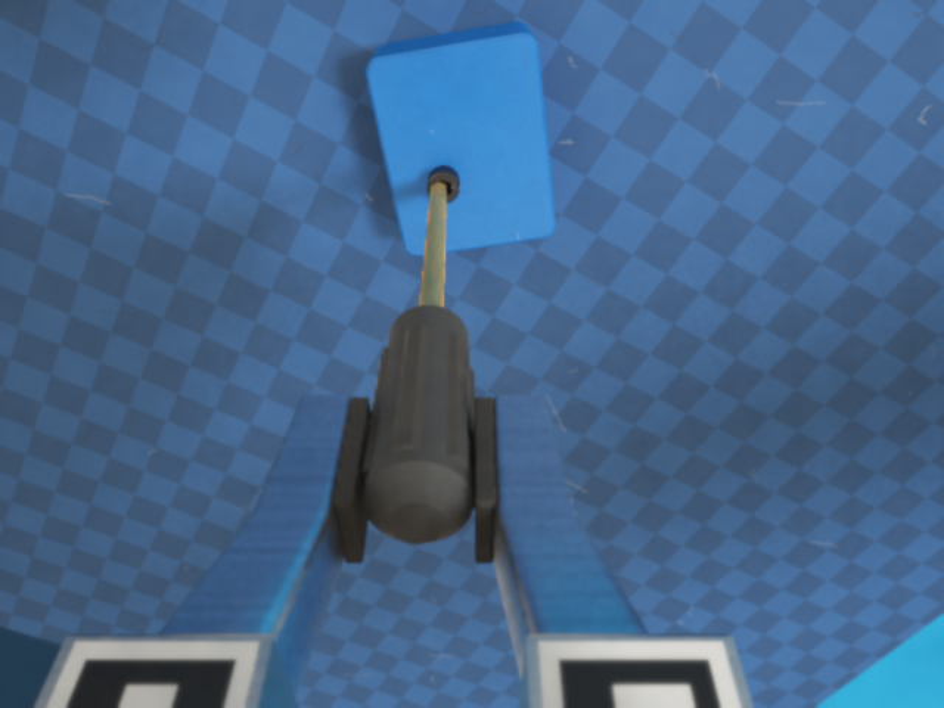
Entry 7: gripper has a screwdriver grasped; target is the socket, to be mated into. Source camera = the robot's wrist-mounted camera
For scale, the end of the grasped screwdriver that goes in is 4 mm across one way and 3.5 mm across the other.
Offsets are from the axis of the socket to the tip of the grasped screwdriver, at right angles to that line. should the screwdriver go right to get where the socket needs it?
yes
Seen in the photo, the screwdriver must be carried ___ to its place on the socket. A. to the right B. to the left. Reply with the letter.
A
